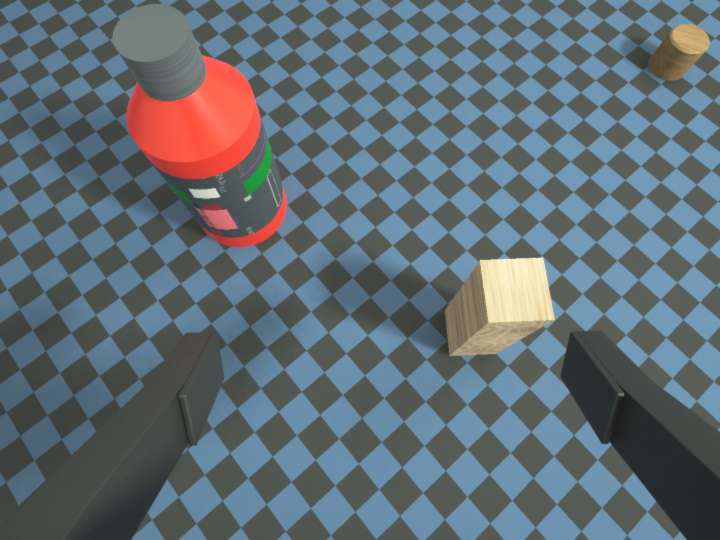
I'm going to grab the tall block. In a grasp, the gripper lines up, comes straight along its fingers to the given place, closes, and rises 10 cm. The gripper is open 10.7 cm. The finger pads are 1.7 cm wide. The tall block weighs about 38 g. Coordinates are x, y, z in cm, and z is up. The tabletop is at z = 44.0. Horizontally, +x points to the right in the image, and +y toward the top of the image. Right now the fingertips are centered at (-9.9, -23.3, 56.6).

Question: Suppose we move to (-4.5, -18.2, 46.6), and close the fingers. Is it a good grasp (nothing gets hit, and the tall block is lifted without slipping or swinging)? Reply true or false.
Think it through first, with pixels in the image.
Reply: Open fingertips: (381, 292) and (573, 291)
Their height above the table: 2.6 cm
Way in: clear.
The fingers overlap it by 5.3 cm from their tips.
Width at the pads: 2.7 cm
Once gripped, the pads press on it head-on.
Weight: about 38 g
Center of mass: (489, 314)
The pads can hold that.
Answer: true
